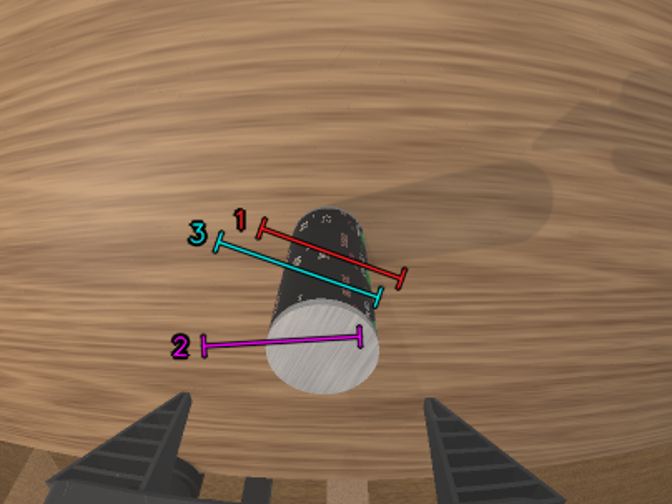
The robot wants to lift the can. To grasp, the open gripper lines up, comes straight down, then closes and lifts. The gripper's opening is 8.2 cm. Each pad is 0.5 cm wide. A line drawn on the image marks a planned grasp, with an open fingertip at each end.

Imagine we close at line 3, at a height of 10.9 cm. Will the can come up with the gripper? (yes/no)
no
